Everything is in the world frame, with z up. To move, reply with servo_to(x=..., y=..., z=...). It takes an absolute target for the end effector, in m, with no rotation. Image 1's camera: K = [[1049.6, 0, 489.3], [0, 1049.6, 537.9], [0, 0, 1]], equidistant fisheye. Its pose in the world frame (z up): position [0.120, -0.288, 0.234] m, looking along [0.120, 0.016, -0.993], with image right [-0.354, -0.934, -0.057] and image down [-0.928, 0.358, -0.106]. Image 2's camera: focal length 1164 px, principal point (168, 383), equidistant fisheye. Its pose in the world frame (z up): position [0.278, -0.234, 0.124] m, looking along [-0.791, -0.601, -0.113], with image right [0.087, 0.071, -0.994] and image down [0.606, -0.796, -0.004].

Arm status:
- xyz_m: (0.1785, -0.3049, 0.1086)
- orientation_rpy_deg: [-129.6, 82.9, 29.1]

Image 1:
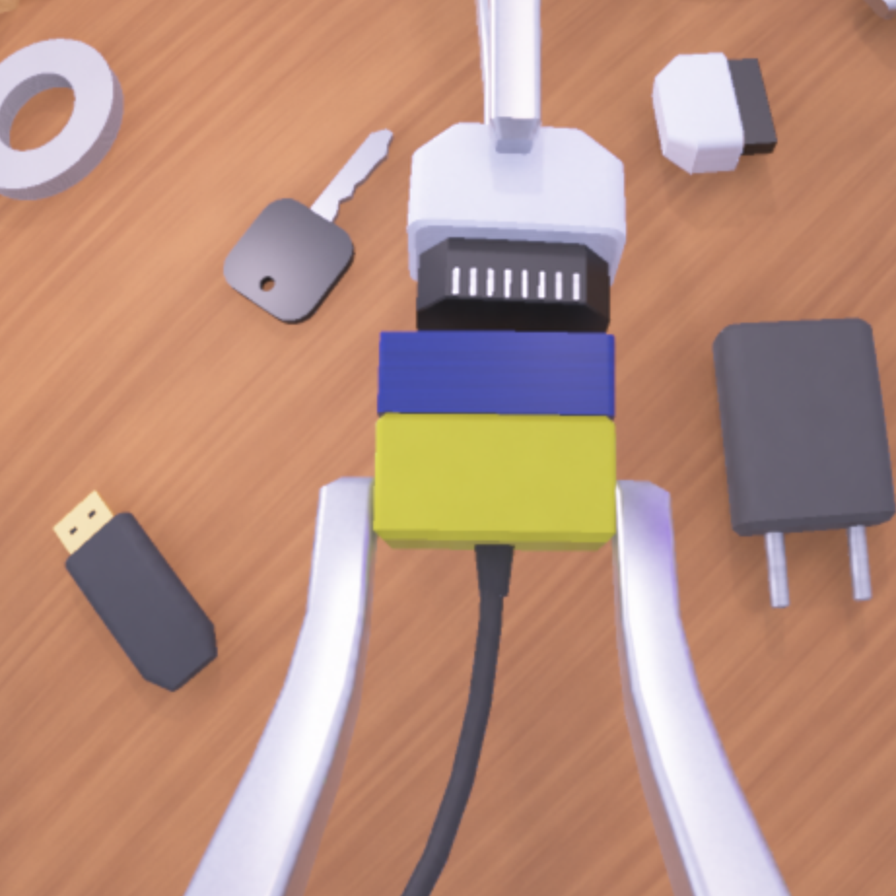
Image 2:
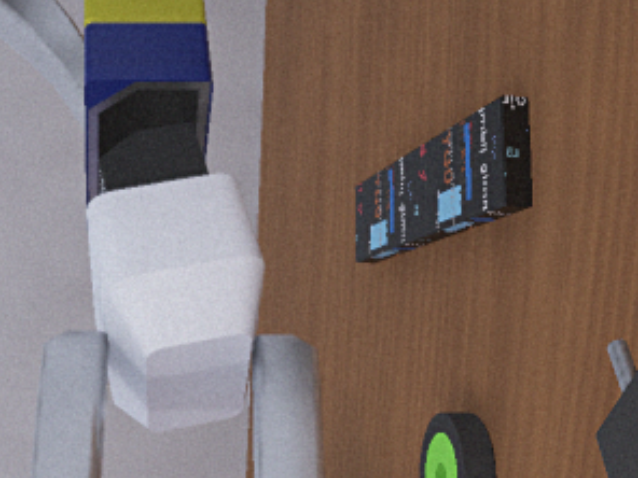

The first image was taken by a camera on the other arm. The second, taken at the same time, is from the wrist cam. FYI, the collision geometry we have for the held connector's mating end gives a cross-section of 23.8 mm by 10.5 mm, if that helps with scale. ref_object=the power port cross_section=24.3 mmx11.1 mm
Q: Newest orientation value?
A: [-129.6, 82.9, 29.1]
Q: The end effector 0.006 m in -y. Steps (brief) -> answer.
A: Now at (0.1785, -0.3049, 0.1086)
Move by (0.0000, -0.0060, 0.0000)
x: 0.1785 + 0.0000 = 0.1785
y: -0.3049 - 0.0060 = -0.3109
z: 0.1086 + 0.0000 = 0.1086
=> servo_to(x=0.1785, y=-0.3109, z=0.1086)
